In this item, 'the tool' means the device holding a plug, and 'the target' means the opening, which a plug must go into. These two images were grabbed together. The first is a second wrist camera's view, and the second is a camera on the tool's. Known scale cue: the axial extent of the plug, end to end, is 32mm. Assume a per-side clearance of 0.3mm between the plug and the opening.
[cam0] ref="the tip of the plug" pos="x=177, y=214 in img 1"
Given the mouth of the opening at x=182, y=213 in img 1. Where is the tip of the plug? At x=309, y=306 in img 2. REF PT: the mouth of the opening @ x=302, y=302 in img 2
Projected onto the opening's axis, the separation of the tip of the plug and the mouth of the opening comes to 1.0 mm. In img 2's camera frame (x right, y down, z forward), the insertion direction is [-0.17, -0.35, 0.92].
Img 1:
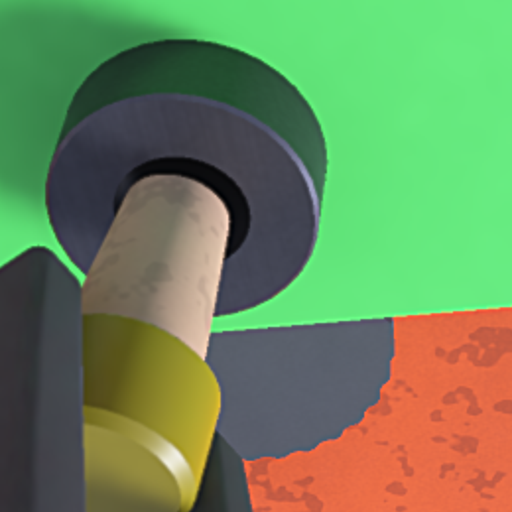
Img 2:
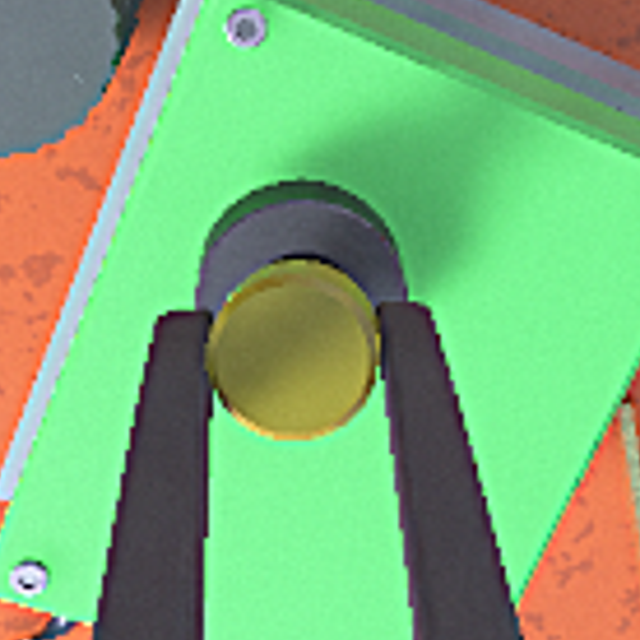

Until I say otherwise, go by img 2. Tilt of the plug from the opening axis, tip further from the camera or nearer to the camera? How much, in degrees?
10 degrees further
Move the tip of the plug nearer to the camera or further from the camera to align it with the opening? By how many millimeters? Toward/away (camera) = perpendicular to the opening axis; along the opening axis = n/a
0.1 mm nearer
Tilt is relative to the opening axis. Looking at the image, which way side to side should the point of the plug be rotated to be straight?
Left
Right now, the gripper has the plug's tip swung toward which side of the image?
Right
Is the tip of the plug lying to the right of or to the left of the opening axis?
Right
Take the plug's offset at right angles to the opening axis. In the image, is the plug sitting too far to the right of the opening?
Yes
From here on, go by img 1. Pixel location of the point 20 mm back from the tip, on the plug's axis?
x=124, y=374
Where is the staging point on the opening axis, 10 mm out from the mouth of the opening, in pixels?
x=167, y=278
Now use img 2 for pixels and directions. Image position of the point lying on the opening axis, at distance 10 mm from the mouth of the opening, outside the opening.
x=304, y=331
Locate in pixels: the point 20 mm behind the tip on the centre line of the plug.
x=299, y=338
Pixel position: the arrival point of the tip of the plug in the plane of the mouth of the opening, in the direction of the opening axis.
x=308, y=303
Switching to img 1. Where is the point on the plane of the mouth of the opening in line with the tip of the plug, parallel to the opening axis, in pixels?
x=178, y=207
